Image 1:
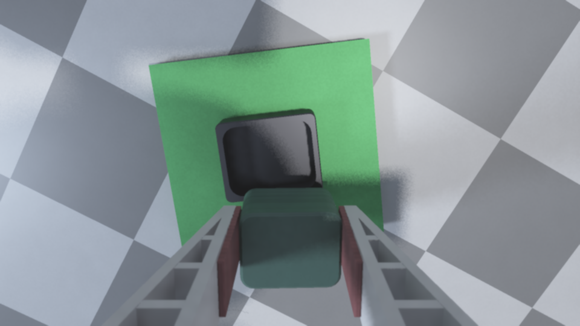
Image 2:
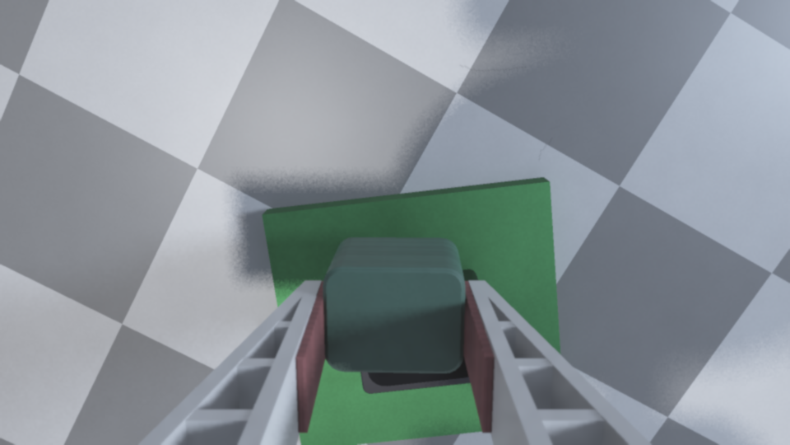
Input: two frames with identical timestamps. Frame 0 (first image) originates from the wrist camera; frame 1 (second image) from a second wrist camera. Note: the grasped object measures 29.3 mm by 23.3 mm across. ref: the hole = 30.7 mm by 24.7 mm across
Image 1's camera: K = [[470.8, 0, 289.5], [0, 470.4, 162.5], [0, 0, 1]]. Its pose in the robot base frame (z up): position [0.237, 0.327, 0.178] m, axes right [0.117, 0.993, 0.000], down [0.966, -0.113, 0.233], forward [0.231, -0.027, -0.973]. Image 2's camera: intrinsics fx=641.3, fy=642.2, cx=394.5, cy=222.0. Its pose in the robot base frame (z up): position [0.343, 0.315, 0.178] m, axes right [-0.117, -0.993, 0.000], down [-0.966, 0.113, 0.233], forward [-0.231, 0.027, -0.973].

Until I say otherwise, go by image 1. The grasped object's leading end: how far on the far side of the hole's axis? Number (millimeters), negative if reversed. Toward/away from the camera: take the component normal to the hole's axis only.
19
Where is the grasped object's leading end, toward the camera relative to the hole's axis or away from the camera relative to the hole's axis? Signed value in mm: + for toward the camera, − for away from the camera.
-19
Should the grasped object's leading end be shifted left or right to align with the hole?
Left
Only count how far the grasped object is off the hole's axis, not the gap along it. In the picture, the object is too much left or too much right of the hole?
Too much right
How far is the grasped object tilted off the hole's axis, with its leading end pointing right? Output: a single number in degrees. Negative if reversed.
-2
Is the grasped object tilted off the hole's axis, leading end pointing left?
Yes
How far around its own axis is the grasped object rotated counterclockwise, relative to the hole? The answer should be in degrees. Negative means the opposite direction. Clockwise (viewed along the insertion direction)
-7
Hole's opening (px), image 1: [269, 158]
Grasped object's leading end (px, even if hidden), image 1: [288, 220]
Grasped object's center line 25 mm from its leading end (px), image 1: [290, 251]
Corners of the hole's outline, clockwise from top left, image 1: [220, 128], [310, 118], [317, 188], [231, 197]
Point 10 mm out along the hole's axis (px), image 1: [268, 165]
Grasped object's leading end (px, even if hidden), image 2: [397, 282]
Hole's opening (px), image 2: [421, 339]
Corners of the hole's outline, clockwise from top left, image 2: [357, 302], [474, 289], [482, 376], [369, 388]
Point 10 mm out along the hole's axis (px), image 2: [422, 356]
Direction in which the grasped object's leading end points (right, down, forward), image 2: [0.04, -0.23, 0.97]
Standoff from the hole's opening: 9 mm
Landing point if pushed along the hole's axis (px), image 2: [397, 271]
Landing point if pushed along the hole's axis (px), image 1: [288, 211]
